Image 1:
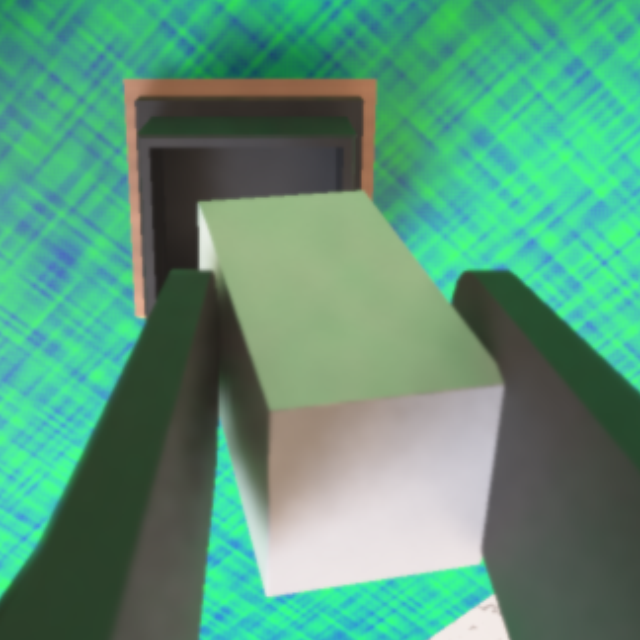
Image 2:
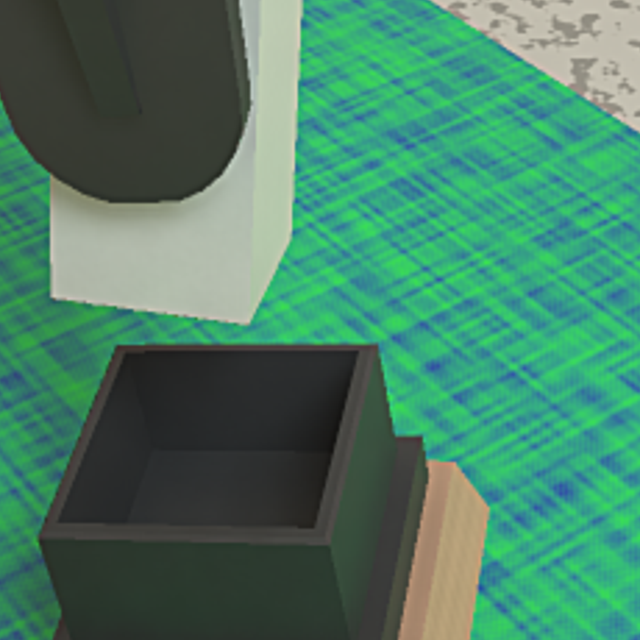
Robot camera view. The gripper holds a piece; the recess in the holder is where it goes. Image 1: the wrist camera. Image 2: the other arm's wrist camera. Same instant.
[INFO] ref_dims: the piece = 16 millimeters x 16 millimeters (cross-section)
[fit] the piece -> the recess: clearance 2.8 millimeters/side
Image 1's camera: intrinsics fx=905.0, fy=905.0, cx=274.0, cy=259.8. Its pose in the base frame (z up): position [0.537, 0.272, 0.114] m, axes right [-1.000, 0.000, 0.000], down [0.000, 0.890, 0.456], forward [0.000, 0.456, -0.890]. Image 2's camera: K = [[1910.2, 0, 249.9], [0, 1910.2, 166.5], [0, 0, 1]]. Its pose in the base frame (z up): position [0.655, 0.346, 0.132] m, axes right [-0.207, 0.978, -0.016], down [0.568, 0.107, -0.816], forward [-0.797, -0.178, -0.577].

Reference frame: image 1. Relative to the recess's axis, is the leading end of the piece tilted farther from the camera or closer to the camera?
closer
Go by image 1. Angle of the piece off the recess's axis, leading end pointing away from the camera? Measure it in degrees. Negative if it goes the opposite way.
-9.3
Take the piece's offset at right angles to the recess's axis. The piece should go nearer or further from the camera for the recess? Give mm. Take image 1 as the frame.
Further, 1.4 mm.
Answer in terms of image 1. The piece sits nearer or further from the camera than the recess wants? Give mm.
Nearer, 1.4 mm.
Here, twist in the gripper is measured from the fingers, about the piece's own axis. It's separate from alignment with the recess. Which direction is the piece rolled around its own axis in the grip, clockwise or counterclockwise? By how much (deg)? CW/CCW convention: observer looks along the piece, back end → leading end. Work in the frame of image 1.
clockwise, 1.0 degrees
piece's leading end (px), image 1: [280, 270]
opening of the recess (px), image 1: [247, 240]
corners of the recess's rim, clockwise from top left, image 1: [149, 146], [343, 146], [339, 327], [156, 327]
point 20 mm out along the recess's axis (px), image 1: [241, 300]
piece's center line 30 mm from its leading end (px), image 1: [372, 468]
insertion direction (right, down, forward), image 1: [0.00, -0.30, 0.95]
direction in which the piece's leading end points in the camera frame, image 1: [-0.21, -0.45, 0.87]
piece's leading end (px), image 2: [175, 268]
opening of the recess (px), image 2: [213, 433]
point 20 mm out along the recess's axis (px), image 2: [165, 242]
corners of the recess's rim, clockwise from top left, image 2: [125, 351], [359, 350], [314, 528], [56, 522]
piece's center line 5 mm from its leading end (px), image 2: [176, 212]
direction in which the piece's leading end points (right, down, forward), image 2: [-0.03, 0.92, 0.40]
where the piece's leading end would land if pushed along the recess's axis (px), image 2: [209, 404]
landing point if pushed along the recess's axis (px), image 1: [279, 230]
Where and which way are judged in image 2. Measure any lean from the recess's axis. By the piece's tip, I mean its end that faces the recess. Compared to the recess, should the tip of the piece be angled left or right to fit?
Right.
